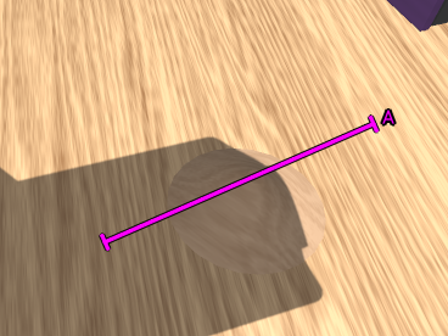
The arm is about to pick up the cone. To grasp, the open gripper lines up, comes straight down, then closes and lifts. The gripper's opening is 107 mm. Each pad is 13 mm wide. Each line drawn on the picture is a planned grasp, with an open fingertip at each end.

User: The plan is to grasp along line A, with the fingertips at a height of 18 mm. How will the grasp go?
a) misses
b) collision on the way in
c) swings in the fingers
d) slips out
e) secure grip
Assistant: a
